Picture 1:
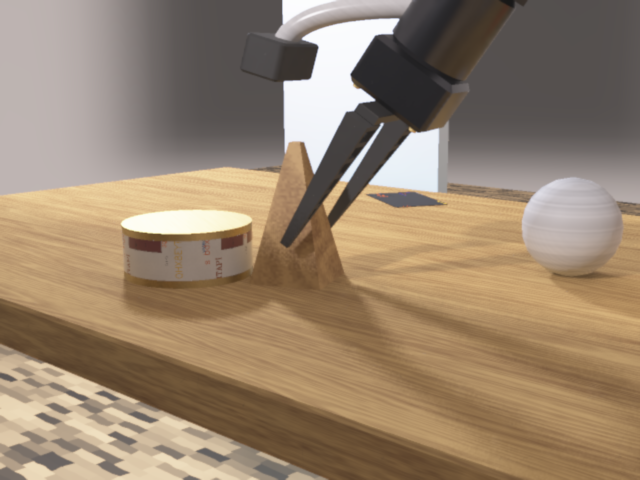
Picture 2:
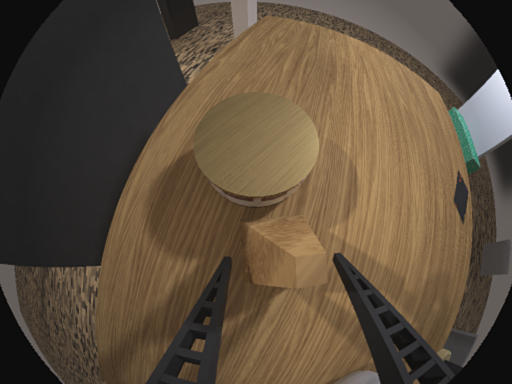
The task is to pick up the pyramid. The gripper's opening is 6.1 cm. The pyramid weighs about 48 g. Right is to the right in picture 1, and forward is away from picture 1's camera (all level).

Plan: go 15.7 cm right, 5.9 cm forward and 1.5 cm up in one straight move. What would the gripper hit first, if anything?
The pyramid
